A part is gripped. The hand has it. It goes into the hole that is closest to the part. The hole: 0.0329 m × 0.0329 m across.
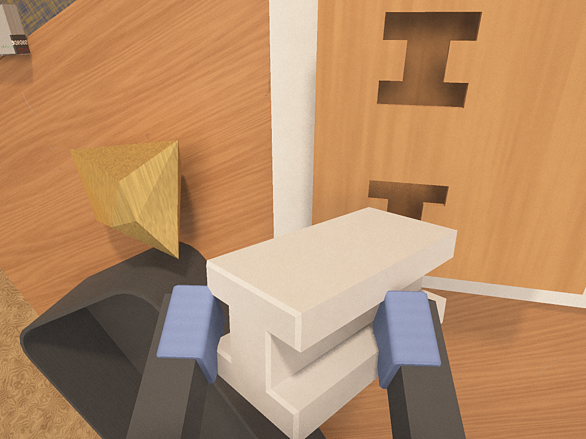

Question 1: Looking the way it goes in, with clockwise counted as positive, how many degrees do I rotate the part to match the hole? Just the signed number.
+3
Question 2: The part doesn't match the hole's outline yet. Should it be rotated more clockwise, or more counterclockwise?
It should be rotated more clockwise.
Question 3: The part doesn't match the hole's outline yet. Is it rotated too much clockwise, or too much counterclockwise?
It's rotated too much counterclockwise.
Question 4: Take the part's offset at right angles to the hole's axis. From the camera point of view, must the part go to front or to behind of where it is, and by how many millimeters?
To behind, 3.4 mm
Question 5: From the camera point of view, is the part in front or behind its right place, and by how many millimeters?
In front, 3.4 mm
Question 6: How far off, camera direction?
3.4 mm too close to the camera.
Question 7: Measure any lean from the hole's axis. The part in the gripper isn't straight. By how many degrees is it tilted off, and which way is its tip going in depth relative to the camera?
13°, tip away from the camera
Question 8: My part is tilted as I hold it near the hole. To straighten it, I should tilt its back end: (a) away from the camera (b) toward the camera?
a
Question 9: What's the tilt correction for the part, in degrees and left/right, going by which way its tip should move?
31° left
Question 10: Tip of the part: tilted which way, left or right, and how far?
31° to the right
